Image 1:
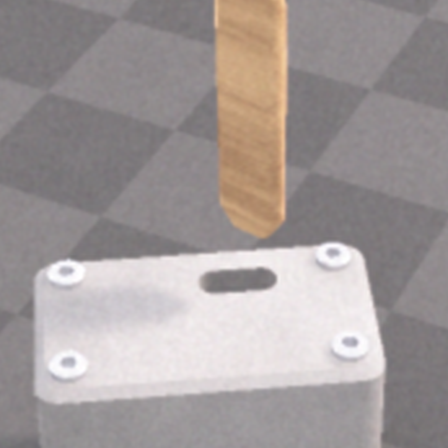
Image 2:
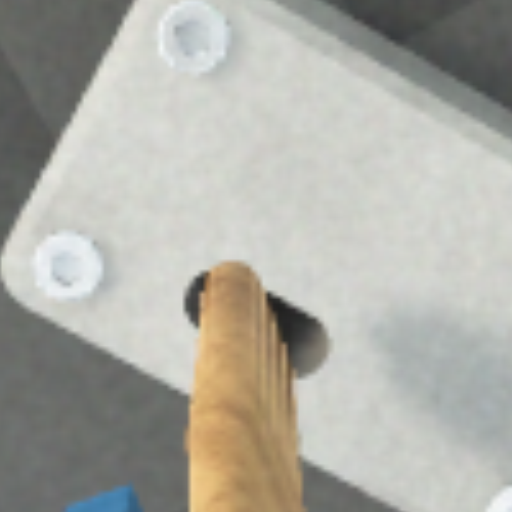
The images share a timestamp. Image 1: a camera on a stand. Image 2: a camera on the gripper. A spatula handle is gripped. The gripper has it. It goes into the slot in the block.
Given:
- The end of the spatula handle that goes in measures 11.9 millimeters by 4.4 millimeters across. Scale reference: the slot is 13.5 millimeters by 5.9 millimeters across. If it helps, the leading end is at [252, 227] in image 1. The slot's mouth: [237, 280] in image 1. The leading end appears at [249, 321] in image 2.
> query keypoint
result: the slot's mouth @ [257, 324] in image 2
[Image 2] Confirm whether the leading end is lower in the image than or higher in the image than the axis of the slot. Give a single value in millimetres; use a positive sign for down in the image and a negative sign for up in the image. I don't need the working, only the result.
-3.4
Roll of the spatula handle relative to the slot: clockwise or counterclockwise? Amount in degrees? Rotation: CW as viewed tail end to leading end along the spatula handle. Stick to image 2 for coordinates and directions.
clockwise, 40.5°
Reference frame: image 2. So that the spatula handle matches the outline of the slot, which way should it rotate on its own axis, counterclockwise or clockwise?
counterclockwise
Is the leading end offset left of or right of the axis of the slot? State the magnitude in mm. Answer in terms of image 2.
left, 0.6 mm
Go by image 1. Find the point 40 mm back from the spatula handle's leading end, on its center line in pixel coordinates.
[250, 24]
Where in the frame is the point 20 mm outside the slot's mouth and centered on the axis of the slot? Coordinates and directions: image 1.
[236, 188]
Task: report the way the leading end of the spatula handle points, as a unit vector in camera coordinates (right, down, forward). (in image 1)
[-0.01, 0.79, 0.61]
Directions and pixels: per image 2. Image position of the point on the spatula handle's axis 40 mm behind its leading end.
[247, 474]
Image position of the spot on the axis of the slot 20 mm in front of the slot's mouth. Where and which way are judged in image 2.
[257, 384]
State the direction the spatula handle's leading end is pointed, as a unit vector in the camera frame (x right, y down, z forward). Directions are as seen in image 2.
[0.00, -0.32, 0.95]
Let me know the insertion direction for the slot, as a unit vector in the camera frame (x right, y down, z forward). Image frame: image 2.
[0.00, -0.32, 0.95]
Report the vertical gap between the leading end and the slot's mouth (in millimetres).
13.7 mm
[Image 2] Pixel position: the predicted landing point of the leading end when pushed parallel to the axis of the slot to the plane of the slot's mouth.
[250, 284]
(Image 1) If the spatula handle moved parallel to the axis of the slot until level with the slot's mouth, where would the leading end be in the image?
[252, 290]
